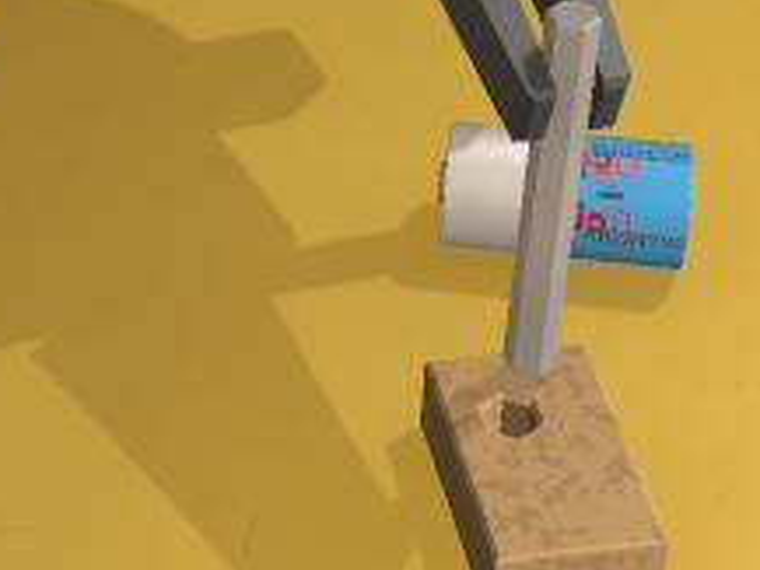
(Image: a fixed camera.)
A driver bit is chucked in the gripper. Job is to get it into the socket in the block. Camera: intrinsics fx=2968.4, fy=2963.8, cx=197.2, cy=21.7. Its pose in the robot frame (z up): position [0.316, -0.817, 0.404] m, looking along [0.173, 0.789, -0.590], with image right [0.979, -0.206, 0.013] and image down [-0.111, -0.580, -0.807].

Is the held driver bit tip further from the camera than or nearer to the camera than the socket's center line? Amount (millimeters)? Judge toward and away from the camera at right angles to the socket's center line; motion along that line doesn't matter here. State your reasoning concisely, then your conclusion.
Tip at (528, 361), socket at (510, 414)
Gap along the axis ≈ 2.8 mm
Pushed straight in, it lands at (527, 372)
Its miss has a component of 44.1 px further from the camera
Scale that way ≈ 3.62 px/mm
Offset = 44.1 / 3.62 = 12.2 mm
=> Further, 12.2 mm
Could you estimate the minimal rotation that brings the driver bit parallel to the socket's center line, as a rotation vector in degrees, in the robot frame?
[2, -2, 0]
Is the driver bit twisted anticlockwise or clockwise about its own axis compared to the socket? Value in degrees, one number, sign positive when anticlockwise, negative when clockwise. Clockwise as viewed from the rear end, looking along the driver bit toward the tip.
6
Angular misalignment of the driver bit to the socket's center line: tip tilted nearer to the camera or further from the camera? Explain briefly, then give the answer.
Tip at (528, 361)
50 mm back along its center line: (556, 150)
If it were straight, that would be at (549, 156)
The difference has a component of 6.9 px further from the camera
At about 3.43 px/mm, that's 6.9 / 3.43 = 2.0 mm
Its rear end leans asin(2.0 / 50) = 2° that way, so its tip points nearer to the camera
=> Nearer
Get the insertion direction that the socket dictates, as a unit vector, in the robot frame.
[0.00, 0.00, -1.00]
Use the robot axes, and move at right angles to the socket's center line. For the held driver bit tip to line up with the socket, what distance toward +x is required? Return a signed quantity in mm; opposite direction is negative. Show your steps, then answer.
Move to the right ≈ -2.3 mm, along [0.93, -0.36, 0.00]
Move further from the camera ≈ -12.2 mm, along [0.36, 0.93, 0.00]
x: -2.3 × 0.93 + -12.2 × 0.36 = -6.5 mm
=> -6.5
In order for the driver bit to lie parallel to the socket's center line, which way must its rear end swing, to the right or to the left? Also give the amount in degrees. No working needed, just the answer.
Left, 1°
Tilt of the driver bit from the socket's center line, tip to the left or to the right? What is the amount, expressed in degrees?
Left, 1°
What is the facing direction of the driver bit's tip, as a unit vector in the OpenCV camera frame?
[-0.04, 0.83, 0.56]
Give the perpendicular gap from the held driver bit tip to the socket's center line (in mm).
12.4 mm
